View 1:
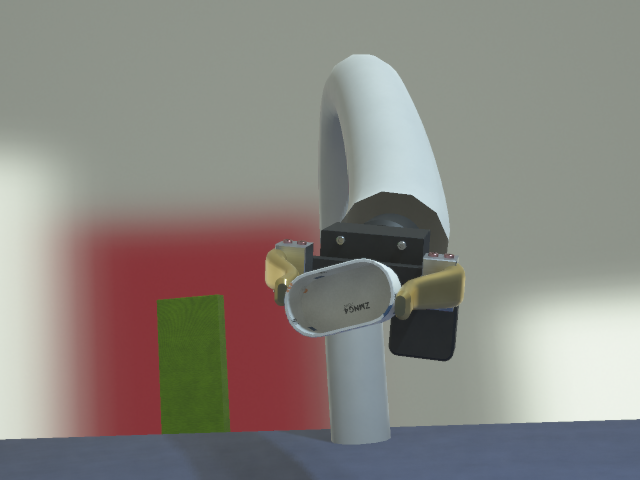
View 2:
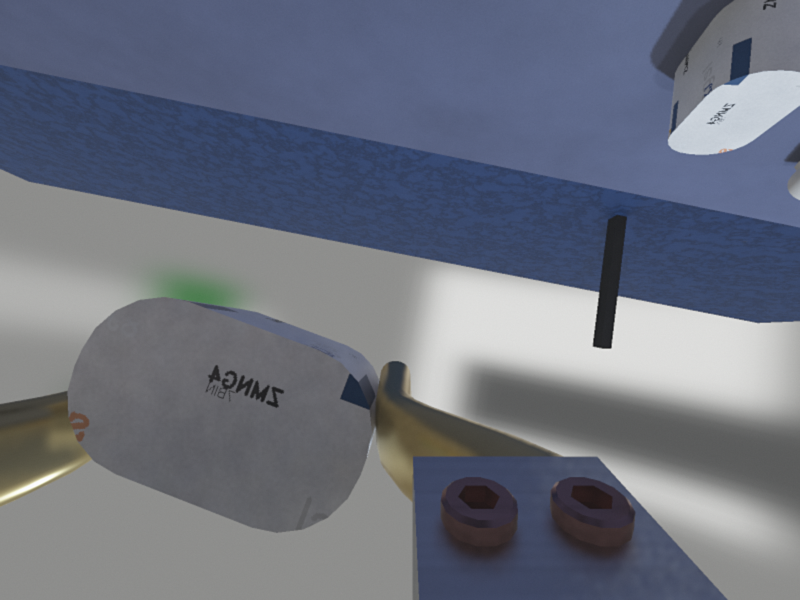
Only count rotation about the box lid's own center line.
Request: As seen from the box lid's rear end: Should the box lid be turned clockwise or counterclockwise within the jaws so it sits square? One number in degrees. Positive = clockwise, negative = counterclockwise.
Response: -20
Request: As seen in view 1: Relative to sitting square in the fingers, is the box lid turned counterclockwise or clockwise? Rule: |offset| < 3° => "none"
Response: Counterclockwise
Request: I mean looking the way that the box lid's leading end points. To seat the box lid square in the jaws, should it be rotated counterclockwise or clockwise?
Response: Counterclockwise
